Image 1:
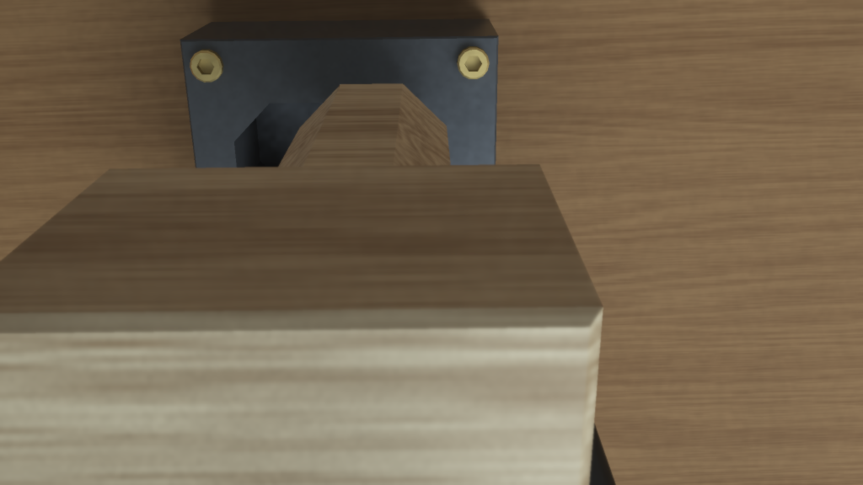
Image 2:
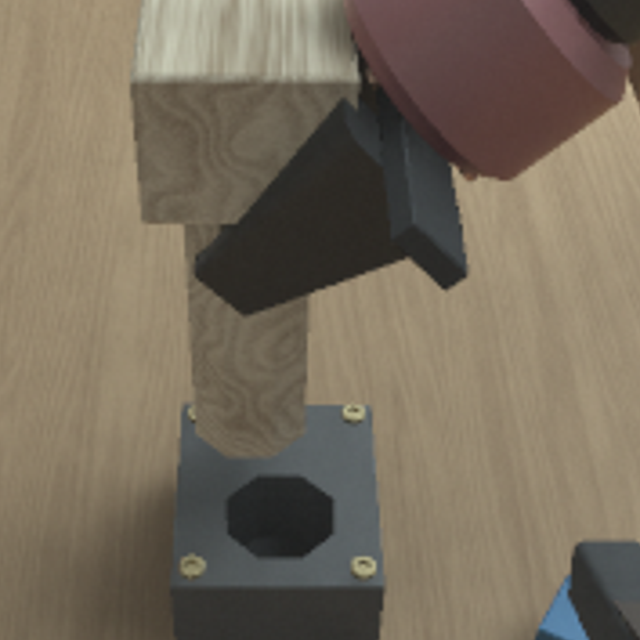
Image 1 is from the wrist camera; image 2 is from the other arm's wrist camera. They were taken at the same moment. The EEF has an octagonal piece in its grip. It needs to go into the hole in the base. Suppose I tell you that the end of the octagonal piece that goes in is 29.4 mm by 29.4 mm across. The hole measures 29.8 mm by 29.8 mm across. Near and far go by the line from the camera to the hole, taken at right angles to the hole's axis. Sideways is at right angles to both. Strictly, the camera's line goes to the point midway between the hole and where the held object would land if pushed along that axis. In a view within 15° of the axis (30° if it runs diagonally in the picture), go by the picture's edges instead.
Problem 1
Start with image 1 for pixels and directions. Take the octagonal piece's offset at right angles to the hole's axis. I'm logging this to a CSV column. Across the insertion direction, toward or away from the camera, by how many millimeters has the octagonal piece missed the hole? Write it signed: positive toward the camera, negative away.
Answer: 14

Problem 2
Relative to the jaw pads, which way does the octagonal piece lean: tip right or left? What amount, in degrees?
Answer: 0°
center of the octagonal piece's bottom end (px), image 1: [374, 156]
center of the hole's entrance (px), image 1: [301, 167]
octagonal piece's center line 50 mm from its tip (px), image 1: [355, 251]
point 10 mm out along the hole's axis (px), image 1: [295, 180]
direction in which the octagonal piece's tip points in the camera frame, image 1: [0.00, -0.38, 0.93]
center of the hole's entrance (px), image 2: [280, 515]
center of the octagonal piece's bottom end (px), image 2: [250, 417]
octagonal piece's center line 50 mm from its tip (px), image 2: [248, 270]
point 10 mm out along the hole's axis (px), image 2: [280, 491]
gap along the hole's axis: 20 mm
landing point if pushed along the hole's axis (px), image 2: [250, 467]
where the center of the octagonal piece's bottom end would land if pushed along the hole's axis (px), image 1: [379, 131]

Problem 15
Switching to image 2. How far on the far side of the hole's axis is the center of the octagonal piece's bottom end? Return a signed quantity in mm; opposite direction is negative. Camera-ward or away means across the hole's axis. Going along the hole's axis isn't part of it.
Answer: +18

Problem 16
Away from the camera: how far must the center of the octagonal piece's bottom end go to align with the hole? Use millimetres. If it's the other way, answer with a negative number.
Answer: -18
